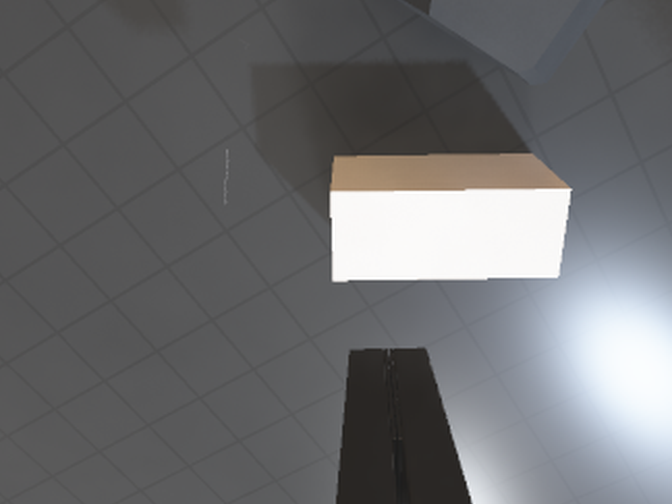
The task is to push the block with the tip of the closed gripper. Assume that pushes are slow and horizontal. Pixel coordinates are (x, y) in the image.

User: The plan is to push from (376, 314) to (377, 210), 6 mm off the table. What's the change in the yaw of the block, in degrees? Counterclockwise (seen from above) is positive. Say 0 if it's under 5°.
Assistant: -30

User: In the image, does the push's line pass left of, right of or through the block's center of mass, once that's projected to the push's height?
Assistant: Left of it

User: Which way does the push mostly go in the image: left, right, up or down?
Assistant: up
